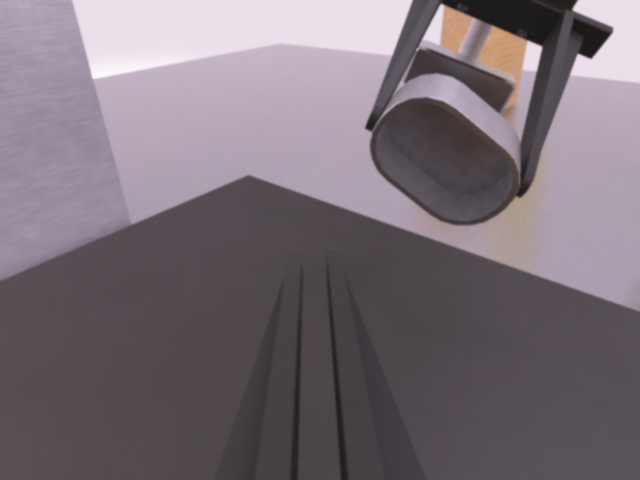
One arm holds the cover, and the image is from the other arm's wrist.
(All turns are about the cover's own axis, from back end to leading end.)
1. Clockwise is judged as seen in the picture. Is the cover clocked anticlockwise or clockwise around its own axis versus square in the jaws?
clockwise
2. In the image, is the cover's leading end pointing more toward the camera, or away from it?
toward
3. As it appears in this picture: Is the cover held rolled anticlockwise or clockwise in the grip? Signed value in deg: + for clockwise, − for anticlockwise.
16
